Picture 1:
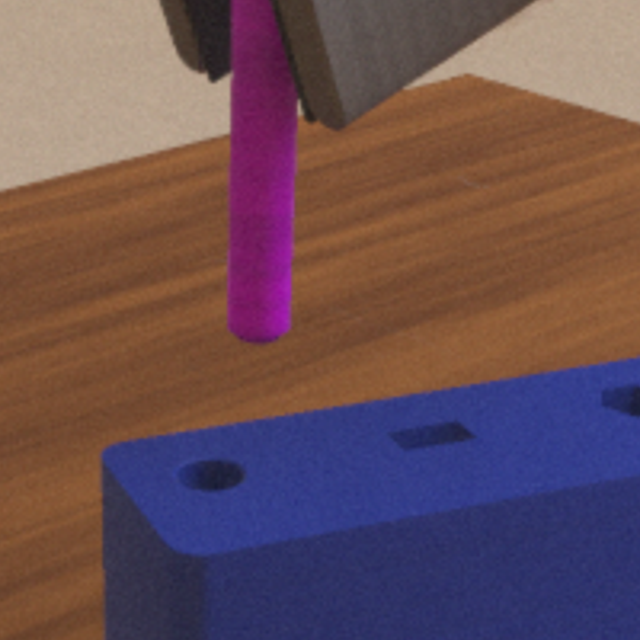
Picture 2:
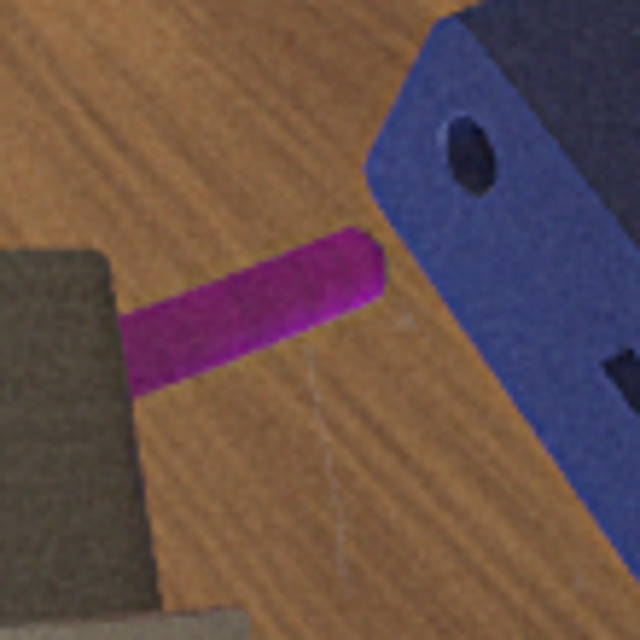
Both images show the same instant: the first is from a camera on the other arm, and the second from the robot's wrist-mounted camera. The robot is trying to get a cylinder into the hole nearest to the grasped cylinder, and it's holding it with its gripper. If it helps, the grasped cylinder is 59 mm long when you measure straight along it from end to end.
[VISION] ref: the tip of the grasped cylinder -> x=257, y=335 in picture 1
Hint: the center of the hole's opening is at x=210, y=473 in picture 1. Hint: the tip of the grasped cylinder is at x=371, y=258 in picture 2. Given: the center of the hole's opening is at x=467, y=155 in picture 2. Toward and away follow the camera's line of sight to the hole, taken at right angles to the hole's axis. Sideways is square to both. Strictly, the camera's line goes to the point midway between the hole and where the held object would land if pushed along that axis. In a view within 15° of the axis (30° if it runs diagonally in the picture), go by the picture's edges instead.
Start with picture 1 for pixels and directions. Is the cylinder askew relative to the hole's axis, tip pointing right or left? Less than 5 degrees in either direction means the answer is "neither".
neither
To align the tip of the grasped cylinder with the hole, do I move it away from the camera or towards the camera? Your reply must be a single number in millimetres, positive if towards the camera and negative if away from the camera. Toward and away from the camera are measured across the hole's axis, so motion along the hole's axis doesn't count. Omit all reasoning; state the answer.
3.4
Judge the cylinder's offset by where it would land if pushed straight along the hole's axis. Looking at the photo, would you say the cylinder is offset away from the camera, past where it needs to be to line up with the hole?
Yes
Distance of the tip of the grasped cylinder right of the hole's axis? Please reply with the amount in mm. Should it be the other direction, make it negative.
4.6
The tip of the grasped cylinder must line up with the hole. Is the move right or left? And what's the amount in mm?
4.6 mm left
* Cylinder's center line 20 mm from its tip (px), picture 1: x=263, y=140
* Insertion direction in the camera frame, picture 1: [-0.01, 0.85, 0.53]
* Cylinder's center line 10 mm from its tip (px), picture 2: x=263, y=304
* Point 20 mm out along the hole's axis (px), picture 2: x=267, y=239
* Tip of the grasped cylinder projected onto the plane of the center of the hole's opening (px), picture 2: x=509, y=195
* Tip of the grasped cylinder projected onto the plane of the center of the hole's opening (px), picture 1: x=254, y=459
